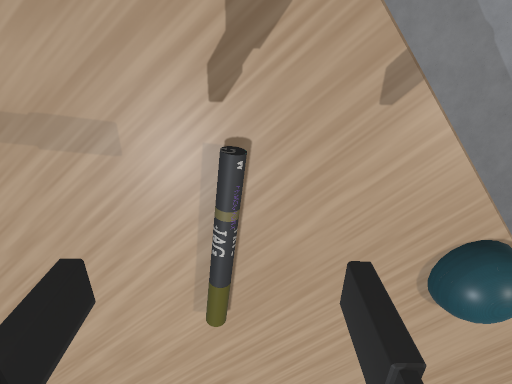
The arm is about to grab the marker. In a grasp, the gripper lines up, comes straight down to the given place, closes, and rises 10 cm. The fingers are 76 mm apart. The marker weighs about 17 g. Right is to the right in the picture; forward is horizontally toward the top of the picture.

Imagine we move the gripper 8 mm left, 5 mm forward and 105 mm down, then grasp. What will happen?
It's held firmly, and lifts cleanly.
